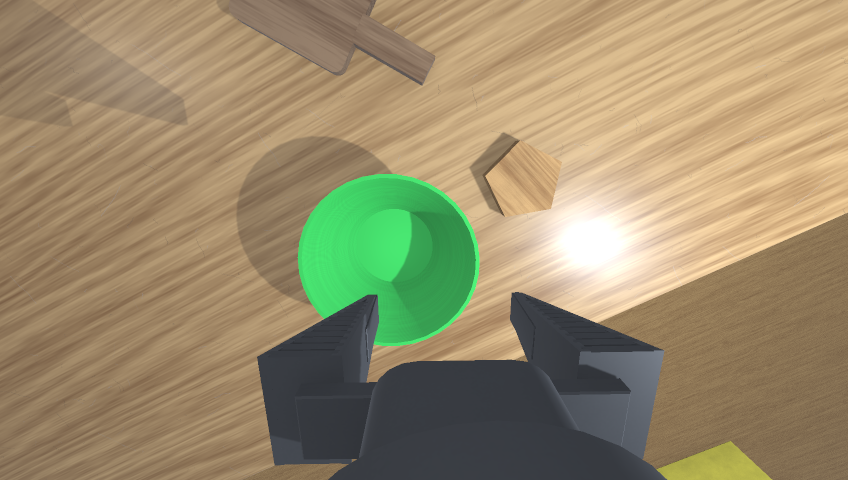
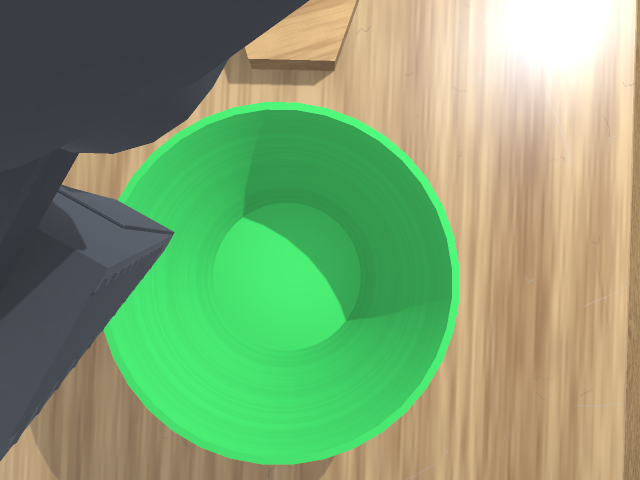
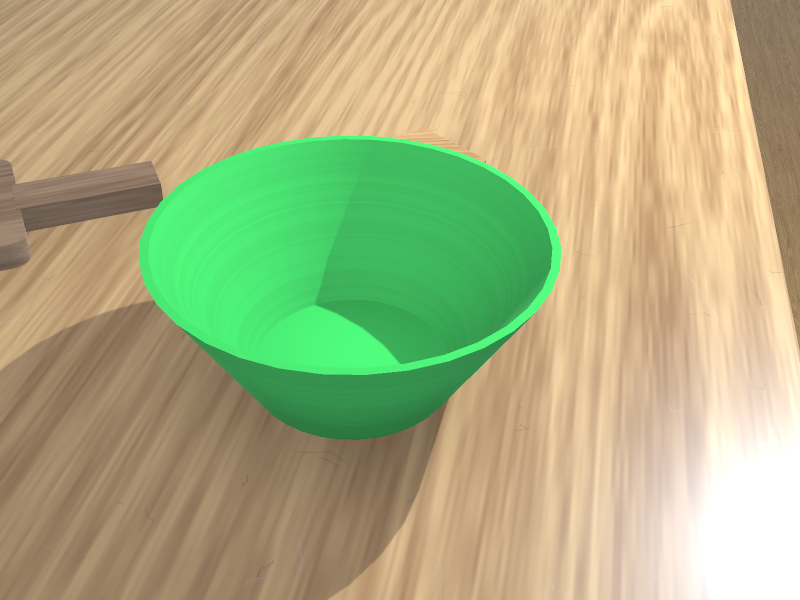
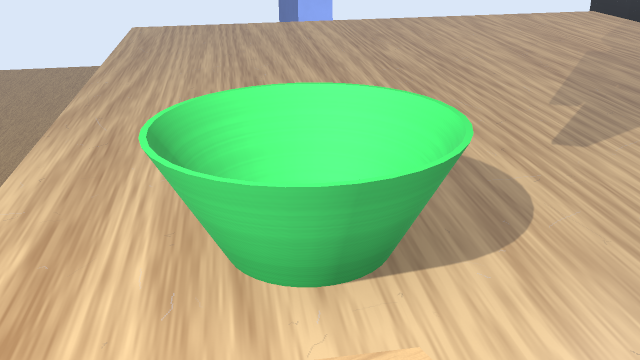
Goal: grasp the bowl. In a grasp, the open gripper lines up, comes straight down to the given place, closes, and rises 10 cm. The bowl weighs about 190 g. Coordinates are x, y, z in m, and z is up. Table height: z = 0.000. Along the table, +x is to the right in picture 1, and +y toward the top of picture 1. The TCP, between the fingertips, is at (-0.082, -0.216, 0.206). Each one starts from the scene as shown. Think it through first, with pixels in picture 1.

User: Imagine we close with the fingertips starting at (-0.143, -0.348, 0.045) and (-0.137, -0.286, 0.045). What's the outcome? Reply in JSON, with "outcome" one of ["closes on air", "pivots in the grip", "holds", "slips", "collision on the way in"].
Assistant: Open fingertips: (373, 353) and (378, 298)
Their height above the table: 0.045 m
Way in: clear.
The fingers overlap it by 0.023 m from their tips.
Width at the pads: 0.019 m
Once gripped, the pads press on it about 20° from head-on.
Weight: about 190 g
Center of mass: (392, 253), 0.074 m horizontally from the middle of where it's gripped
That's more twist than the pads can resist.
Answer: {"outcome": "pivots in the grip"}

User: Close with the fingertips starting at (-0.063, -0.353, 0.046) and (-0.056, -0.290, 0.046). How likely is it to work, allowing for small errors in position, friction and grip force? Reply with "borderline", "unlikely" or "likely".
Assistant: Open fingertips: (449, 357) and (457, 302)
Their height above the table: 0.046 m
Way in: a finger hits the bowl at (461, 312).
Answer: unlikely
